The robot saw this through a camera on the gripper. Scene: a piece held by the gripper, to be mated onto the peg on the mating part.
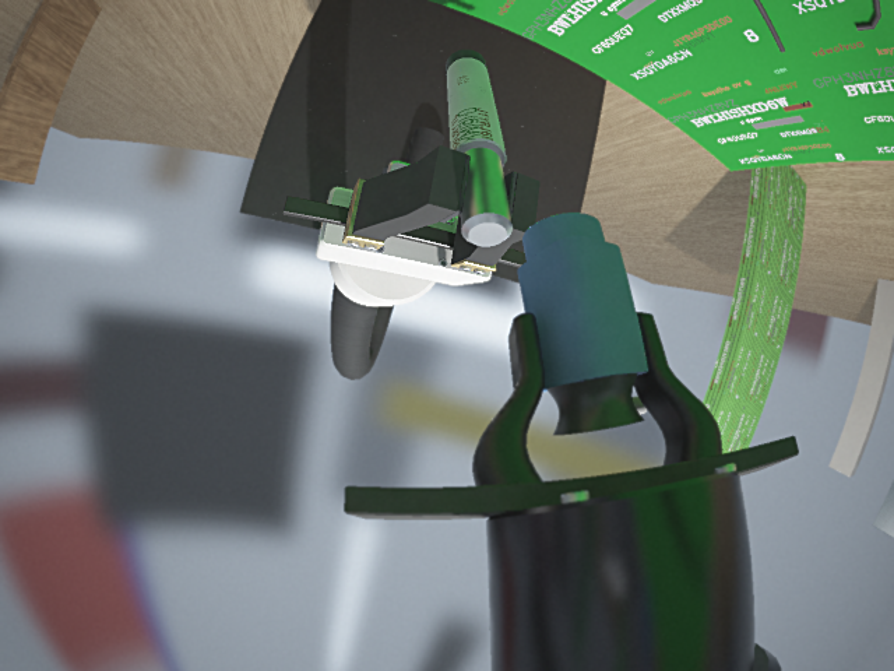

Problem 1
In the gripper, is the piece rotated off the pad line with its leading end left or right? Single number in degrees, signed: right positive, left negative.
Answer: -5
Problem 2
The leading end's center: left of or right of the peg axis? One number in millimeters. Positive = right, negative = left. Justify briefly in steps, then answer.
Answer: Leading end at [561, 233], peg at [487, 235]
Gap along the axis ≈ 3.0 mm
Pushed straight on, it lands at [559, 225]
Its miss has a component of 73.1 px right
Scale that way ≈ 3.27 px/mm
Offset = 73.1 / 3.27 = 22.4 mm
=> +22.4
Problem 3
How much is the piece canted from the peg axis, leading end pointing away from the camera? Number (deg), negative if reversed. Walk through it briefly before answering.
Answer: If it were straight, the piece would be seen about 53° from end-on
It's seen about 64° from end-on
Its back end leans 64 - 53 = 11° away from the camera, so its leading end points toward the camera
=> -11
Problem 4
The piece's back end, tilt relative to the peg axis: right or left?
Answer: right
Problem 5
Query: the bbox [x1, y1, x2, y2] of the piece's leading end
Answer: [522, 211, 600, 251]
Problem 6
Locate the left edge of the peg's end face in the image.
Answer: [468, 238]
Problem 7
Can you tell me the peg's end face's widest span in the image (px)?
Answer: 38 px
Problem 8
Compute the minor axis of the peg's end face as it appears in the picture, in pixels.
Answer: 24 px
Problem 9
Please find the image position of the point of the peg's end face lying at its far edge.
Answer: [491, 246]
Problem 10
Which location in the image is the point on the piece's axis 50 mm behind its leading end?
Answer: [595, 402]
